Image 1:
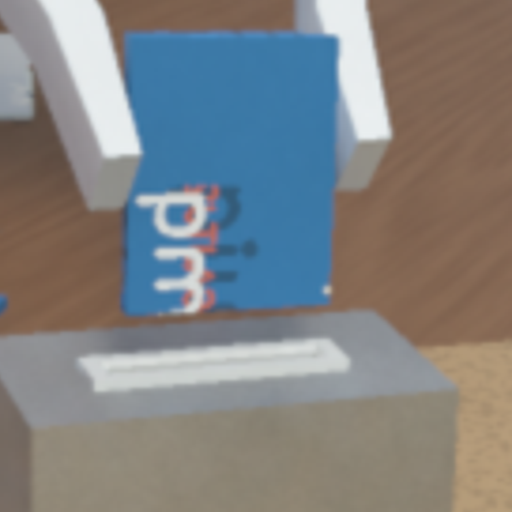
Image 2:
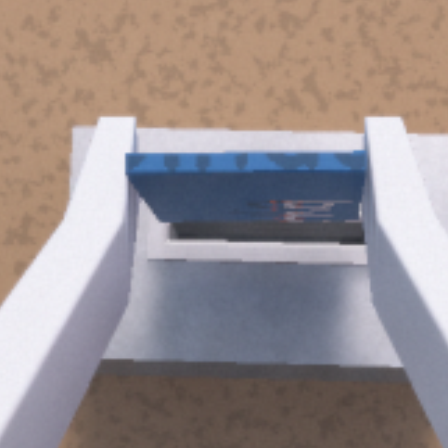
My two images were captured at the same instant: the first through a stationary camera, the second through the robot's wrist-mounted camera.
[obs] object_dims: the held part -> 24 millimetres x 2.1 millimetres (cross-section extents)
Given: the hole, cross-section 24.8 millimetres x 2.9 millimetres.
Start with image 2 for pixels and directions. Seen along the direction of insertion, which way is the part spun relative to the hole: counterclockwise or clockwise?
It's spun counterclockwise.

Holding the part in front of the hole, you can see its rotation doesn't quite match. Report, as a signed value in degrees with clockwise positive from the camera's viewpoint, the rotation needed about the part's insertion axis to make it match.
+2 degrees

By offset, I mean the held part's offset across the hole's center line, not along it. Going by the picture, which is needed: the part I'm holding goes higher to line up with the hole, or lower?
lower

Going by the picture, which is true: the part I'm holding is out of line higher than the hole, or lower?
higher

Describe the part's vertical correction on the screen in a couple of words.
Move it down

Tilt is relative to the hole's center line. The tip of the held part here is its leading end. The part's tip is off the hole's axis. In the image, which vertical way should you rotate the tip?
Down

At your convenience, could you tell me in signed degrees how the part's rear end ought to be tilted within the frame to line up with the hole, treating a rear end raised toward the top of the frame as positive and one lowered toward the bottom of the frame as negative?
+2°

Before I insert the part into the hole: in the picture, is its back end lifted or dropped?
Dropped

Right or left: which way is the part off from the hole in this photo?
It's off to the left.

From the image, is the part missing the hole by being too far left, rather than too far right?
Yes

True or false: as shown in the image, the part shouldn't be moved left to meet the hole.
True
